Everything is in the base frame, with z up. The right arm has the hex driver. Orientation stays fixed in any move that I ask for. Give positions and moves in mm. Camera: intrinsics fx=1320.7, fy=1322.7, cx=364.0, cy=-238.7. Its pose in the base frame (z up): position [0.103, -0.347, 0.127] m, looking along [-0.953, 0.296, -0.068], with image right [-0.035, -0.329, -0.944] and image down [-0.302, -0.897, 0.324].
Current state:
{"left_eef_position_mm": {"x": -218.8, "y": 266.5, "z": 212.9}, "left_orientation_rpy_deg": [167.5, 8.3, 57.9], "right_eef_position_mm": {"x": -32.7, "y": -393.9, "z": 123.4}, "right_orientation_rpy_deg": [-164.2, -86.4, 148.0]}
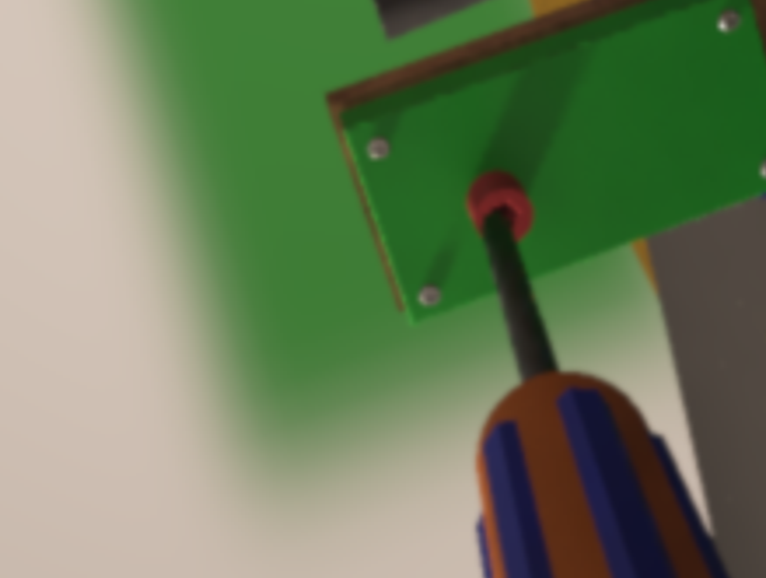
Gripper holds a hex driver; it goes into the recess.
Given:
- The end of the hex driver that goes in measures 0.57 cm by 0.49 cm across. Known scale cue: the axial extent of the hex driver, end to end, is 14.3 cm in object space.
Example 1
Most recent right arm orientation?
[-164.2, -86.4, 148.0]

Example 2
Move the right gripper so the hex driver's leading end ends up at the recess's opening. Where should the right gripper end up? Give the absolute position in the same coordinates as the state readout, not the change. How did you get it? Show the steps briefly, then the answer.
Now at {"x": -32.7, "y": -393.9, "z": 123.4}
Move by {"x": -8.0, "y": 0.3, "z": -2.5}
x: -32.7 - 8.0 = -40.7
y: -393.9 + 0.3 = -393.6
z: 123.4 - 2.5 = 120.9
Answer: {"x": -40.7, "y": -393.6, "z": 120.9}
